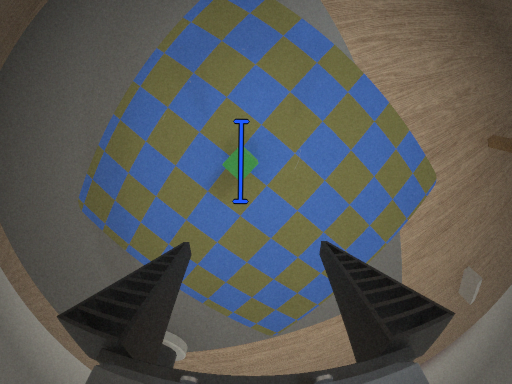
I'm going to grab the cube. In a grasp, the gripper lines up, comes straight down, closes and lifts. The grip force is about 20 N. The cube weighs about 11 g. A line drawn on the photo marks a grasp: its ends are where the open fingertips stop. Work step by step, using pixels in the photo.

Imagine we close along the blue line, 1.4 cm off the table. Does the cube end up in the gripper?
Open fingertips: (240, 201) and (241, 121)
Way in: clear.
The fingers overlap it by 0.9 cm from their tips.
Width at the pads: 3.2 cm
Once gripped, the pads press on it head-on.
Weight: about 11 g
Center of mass: (240, 162), 0.0 cm horizontally from the middle of where it's gripped
The pads can hold that.
Answer: Yes
